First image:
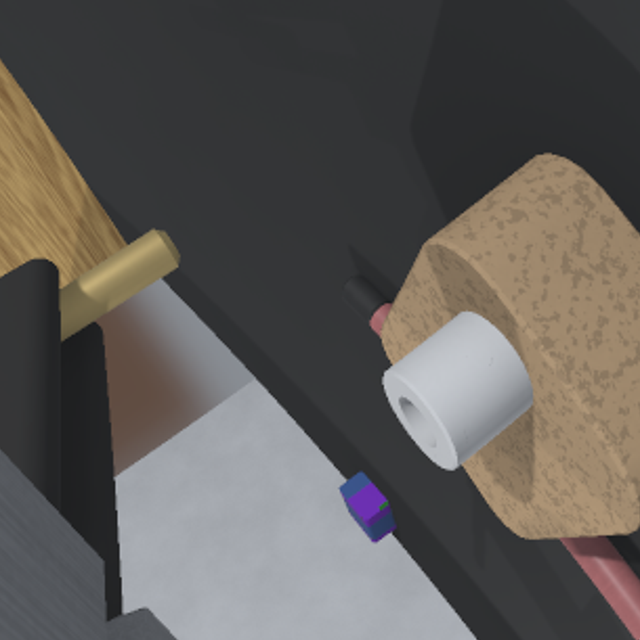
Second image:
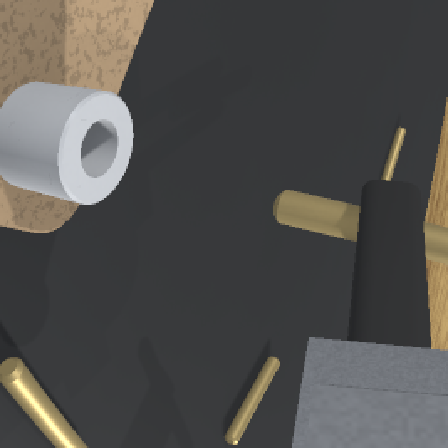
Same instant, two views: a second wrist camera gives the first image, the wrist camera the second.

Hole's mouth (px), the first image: (417, 422)
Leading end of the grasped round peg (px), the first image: (172, 243)
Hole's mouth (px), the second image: (99, 148)
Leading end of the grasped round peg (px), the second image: (277, 204)
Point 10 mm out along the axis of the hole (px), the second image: (159, 161)
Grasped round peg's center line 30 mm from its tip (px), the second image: (435, 243)
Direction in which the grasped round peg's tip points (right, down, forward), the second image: [-0.96, -0.25, 0.14]
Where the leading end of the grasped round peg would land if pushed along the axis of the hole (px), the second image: (224, 191)
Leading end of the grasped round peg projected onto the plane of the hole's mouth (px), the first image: (235, 199)
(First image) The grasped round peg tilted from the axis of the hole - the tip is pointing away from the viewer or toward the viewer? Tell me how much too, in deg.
Toward, 2 degrees
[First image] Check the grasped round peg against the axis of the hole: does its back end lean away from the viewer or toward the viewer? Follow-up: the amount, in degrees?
Away, 2 degrees
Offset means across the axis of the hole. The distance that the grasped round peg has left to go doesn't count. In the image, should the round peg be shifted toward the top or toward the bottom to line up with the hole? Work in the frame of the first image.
Toward the bottom
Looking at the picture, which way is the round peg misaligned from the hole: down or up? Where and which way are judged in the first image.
Up
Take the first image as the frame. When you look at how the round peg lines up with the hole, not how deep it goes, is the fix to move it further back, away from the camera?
No
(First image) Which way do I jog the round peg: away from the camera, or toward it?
toward
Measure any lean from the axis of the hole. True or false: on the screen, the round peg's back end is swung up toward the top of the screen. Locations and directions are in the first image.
True
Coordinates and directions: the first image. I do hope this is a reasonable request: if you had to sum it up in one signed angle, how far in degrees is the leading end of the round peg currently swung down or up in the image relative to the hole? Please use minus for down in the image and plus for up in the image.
-3°
